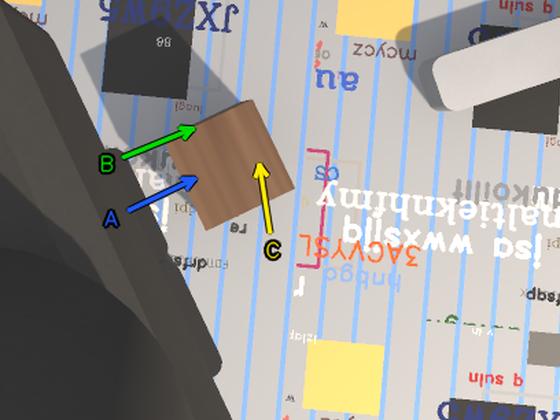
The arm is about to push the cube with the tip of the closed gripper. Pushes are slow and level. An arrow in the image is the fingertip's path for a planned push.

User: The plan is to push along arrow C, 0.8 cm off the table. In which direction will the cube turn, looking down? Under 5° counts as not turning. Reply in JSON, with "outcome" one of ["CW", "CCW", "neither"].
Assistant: {"outcome": "CCW"}
